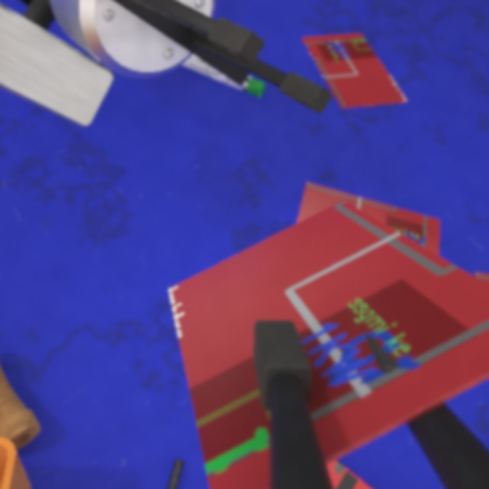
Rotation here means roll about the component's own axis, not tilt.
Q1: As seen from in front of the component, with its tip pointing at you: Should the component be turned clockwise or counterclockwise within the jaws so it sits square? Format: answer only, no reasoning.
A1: counterclockwise
